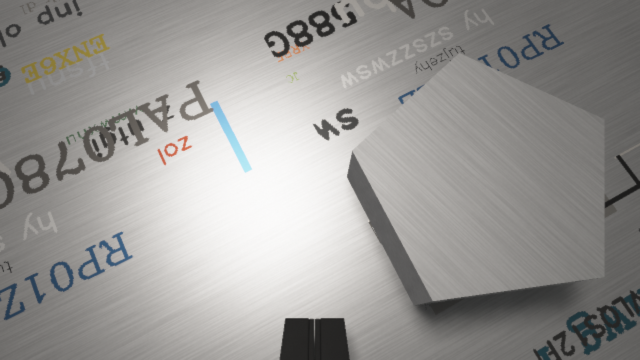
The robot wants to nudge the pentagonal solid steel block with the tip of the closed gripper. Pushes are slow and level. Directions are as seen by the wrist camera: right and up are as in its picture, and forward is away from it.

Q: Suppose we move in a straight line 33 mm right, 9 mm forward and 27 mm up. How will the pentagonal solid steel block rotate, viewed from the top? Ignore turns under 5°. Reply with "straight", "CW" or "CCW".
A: straight

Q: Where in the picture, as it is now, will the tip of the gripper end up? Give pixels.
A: (431, 229)

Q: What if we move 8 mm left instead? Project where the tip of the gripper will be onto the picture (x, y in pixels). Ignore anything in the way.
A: (285, 335)

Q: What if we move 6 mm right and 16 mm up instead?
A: (335, 275)
